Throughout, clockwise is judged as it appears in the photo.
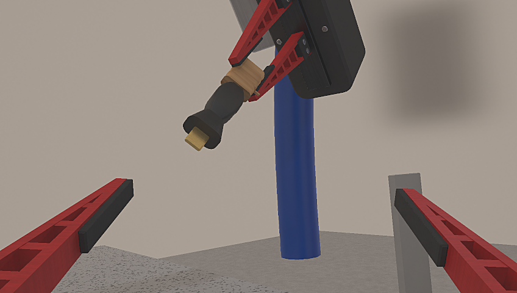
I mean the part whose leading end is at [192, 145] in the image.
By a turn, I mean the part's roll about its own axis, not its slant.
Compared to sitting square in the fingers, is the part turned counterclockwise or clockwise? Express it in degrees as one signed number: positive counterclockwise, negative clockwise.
30
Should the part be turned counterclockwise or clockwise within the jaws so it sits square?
Clockwise
